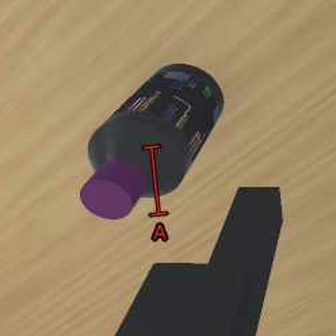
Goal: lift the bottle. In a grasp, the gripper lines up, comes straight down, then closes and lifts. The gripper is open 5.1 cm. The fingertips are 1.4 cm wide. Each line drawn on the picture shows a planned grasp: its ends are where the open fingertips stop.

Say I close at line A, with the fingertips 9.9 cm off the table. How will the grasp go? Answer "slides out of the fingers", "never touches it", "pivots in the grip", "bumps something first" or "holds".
slides out of the fingers
